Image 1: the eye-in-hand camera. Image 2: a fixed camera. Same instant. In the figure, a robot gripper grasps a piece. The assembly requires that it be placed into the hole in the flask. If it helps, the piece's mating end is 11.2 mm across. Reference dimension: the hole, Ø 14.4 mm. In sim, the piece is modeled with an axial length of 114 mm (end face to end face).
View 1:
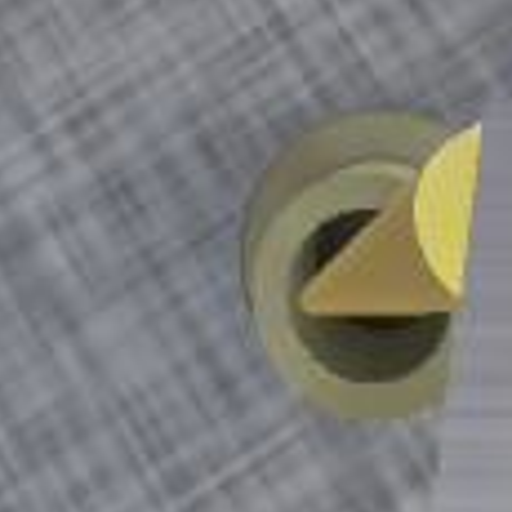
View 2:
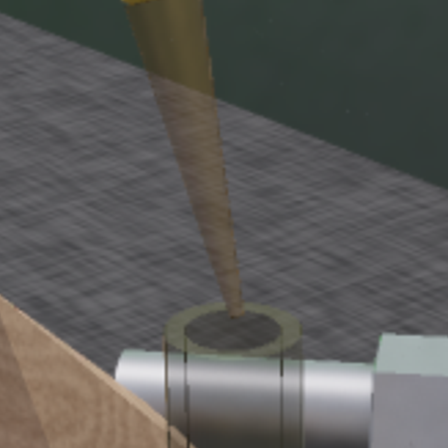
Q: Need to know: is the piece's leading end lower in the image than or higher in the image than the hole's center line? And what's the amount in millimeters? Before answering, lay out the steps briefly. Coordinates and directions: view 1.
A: Tip at x=312, y=300, hole at x=369, y=295
Gap along the axis ≈ 4.3 mm
Pushed straight in, it lands at x=315, y=296
Its miss has a component of 2.3 px toward the bottom of the picture
Scale that way ≈ 12.2 px/mm
Offset = 2.3 / 12.2 = 0.2 mm
Final answer: 0.2 mm lower

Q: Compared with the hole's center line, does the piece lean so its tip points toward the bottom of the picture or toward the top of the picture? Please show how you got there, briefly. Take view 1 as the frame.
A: Tip at x=312, y=300
30 mm back along its center line: x=416, y=255
If it were straight, that would be at x=290, y=334
The difference has a component of 78.1 px toward the top of the picture
At about 14.63 px/mm, that's 78.1 / 14.63 = 5.3 mm
Its rear end leans asin(5.3 / 30) = 10° that way, so its tip points toward the bottom of the picture
Final answer: Down

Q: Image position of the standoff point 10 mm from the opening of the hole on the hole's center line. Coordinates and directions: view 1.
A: x=365, y=304

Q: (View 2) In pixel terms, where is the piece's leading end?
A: x=236, y=316

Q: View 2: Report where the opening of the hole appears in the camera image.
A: x=232, y=330

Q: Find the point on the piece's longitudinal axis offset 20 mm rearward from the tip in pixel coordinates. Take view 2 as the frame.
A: x=205, y=181

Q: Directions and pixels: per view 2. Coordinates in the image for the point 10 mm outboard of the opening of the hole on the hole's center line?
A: x=231, y=267

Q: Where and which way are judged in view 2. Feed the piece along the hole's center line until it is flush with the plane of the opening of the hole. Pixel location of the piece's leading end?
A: x=237, y=343

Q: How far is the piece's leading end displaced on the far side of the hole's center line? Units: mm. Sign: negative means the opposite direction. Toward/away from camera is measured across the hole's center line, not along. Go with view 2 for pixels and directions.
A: -4.7

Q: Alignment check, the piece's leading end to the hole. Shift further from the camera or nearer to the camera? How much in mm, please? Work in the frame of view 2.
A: 4.7 mm further

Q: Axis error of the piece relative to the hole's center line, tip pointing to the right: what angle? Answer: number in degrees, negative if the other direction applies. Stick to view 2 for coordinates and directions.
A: 12

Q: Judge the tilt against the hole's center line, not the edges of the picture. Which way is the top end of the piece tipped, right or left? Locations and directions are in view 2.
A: It's tipped left.
